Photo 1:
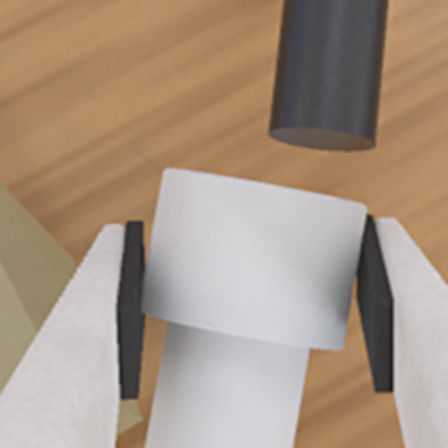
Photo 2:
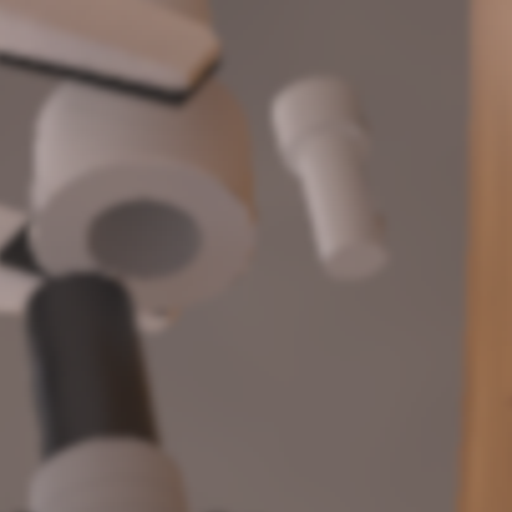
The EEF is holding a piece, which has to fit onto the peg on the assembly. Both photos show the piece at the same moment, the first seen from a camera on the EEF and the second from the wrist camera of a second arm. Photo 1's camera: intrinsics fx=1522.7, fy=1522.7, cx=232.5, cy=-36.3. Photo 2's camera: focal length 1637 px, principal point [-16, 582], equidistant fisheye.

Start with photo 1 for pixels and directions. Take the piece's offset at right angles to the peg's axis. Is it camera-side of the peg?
No.

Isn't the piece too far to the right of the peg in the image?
No

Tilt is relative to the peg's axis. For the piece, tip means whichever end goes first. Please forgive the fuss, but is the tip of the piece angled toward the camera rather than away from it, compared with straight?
Yes

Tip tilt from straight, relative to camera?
7.6° toward the camera.

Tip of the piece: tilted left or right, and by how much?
Right by 3.8°

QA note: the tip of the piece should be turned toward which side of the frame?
Left

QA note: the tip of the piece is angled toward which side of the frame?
Right
